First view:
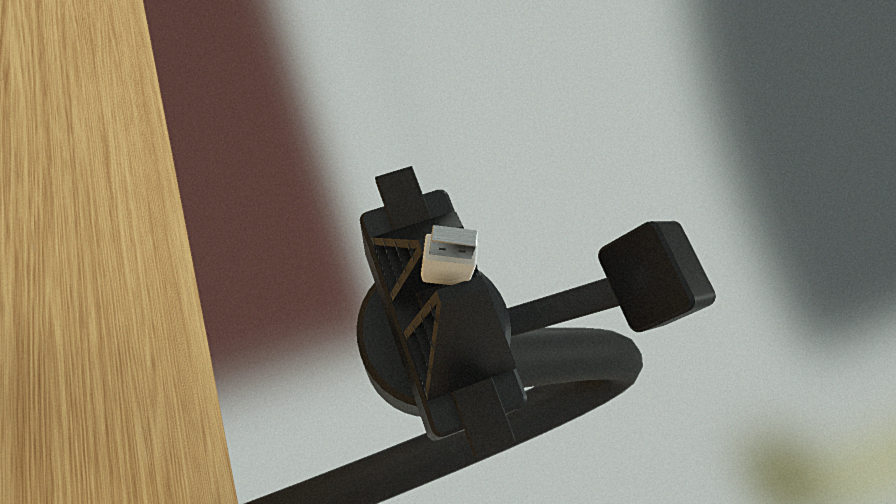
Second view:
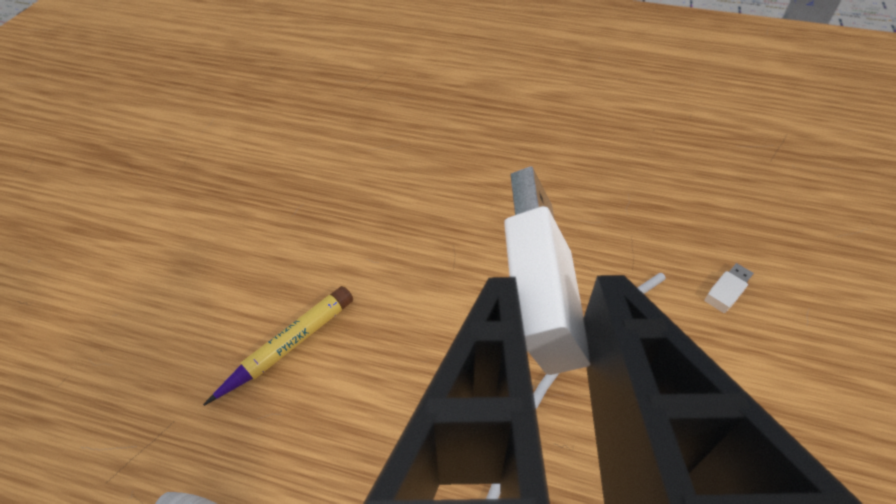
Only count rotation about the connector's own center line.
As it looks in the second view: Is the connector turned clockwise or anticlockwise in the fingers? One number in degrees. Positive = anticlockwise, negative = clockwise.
26

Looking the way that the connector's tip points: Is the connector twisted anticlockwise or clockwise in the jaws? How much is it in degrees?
Anticlockwise, 26 deg
